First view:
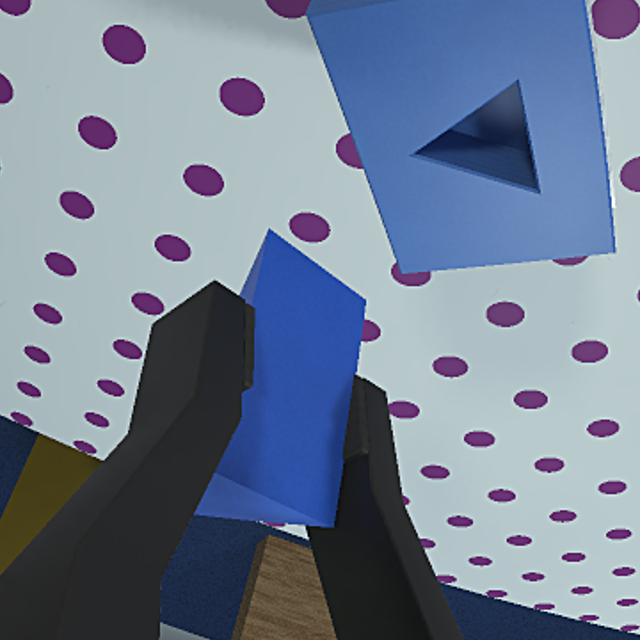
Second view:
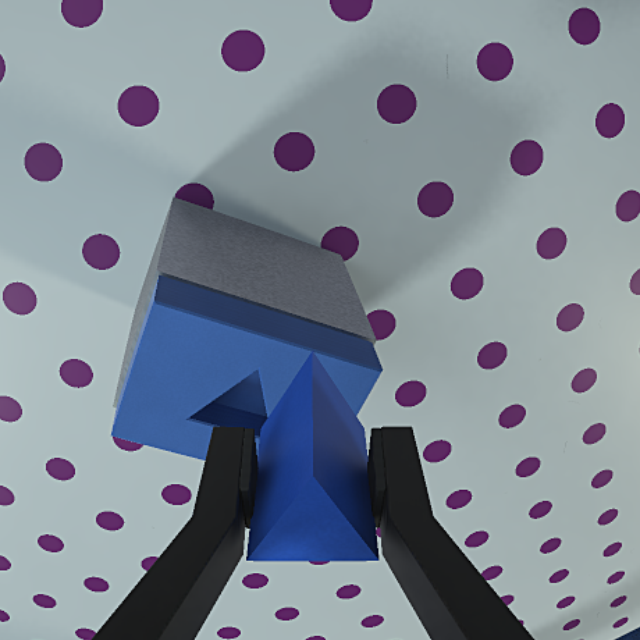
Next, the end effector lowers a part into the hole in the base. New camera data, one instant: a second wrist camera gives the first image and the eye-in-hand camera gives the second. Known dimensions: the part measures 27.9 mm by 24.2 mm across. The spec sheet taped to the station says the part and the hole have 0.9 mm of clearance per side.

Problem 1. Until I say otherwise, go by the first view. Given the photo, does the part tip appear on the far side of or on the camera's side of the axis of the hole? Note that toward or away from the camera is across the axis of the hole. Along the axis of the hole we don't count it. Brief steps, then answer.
The first view: leading end at (290, 278), hole at (489, 145)
The second view: leading end at (312, 404), hole at (239, 411)
Let g be the gap along the axis, d the offset away from the first view's camera, and s the offset to the right in the first view
s ≈ -36.9 mm
In the first view it looks 27.5 mm out along the axis: 0.62 g + 0.78 d + 0.13 s = 27.5
In the second view it looks -0.8 mm out along the axis: 0.61 g - 0.55 d + 0.57 s = -0.8
Solving: g = 41.1 mm, d = 8.8 mm
So: far side

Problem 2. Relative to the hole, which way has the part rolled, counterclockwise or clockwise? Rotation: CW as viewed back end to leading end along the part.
counterclockwise

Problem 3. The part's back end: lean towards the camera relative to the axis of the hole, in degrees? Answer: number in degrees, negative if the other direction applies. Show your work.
If it were straight, the part would be seen about 50° from end-on
It's seen about 57° from end-on
Its back end leans 57 - 50 = 7° away from the camera, so its leading end points towards the camera
So: -7

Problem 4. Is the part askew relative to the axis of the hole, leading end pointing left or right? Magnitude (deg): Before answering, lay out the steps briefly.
Leading end at (290, 278)
30 mm back along its center line: (263, 414)
If it were straight, that would be at (254, 403)
The difference has a component of 8.4 px right
At about 5.61 px/mm, that's 8.4 / 5.61 = 1.5 mm
Its back end leans asin(1.5 / 30) = 3° that way, so its leading end points left
So: left, 3 deg

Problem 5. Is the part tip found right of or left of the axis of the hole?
left

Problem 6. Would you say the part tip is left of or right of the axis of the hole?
left
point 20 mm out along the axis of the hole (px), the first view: (487, 204)
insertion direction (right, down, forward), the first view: [0.23, -0.66, 0.71]
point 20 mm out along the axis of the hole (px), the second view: (241, 449)
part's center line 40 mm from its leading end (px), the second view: (312, 509)
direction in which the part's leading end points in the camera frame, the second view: [0.01, -0.44, 0.90]
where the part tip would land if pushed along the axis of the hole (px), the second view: (295, 325)
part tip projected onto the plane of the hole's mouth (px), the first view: (327, 148)

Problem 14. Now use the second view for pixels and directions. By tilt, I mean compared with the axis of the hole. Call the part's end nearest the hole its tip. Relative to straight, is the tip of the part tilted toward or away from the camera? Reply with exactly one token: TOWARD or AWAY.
AWAY
